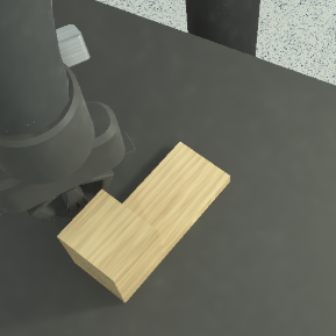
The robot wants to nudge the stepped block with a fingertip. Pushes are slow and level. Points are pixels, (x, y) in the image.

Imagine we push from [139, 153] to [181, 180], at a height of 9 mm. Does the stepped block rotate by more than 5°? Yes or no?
Yes
